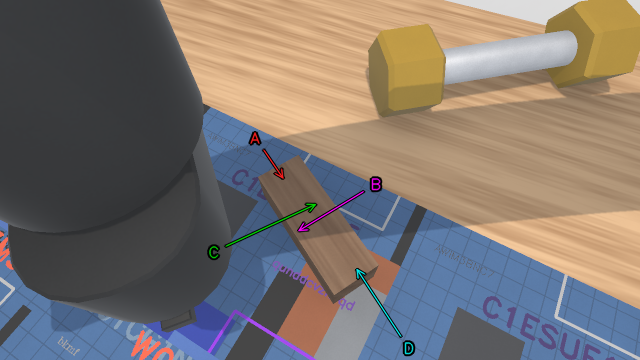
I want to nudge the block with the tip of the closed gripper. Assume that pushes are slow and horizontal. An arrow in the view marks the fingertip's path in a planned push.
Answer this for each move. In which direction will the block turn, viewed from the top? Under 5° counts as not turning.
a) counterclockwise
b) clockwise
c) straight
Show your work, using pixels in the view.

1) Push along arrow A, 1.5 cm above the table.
Center of mass: (315, 226)
Path: (263, 150) to (282, 177)
The line of the push goes through the center of mass.
That leaves almost no lever to turn it.
Answer: c
